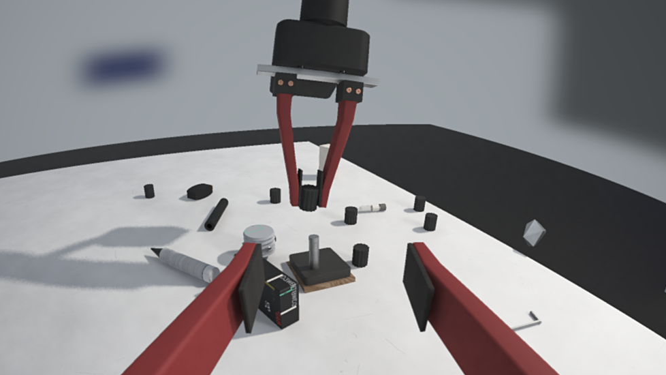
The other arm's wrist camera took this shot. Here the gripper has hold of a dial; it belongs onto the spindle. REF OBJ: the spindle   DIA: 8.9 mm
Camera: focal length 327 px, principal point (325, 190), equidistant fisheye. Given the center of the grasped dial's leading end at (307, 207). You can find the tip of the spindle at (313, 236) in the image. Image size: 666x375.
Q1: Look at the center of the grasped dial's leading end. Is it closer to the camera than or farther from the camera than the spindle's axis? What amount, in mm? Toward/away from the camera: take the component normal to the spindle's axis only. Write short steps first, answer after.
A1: Leading end at (307, 207), spindle at (313, 236)
Gap along the axis ≈ 23.1 mm
Pushed straight on, it lands at (308, 232)
Its miss has a component of 3.7 px farther from the camera
Scale that way ≈ 0.46 px/mm
Offset = 3.7 / 0.46 = 8.0 mm
Answer: farther, 8.0 mm
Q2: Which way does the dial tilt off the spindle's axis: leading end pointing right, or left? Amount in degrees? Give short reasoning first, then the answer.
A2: Leading end at (307, 207)
10 mm back along its center line: (308, 197)
If it were straight, that would be at (307, 196)
The difference has a component of 1.5 px right
At about 1.19 px/mm, that's 1.5 / 1.19 = 1.3 mm
Its tail end leans asin(1.3 / 10) = 7° that way, so its leading end points left
Answer: left, 7°
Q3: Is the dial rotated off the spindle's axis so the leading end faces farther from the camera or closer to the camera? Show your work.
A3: If it were straight, the dial would be seen about 71° from end-on
It's seen about 65° from end-on
Its tail end leans 71 - 65 = 6° closer to the camera, so its leading end points farther from the camera
Answer: farther
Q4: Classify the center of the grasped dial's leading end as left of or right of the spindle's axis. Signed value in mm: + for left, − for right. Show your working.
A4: Leading end at (307, 207), spindle at (313, 236)
Gap along the axis ≈ 23.1 mm
Pushed straight on, it lands at (308, 232)
Its miss has a component of 5.7 px left
Scale that way ≈ 1.16 px/mm
Offset = 5.7 / 1.16 = 4.9 mm
Answer: +4.9
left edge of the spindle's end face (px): (308, 236)
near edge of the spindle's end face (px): (313, 238)
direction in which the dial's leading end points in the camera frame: [-0.13, 0.92, 0.37]
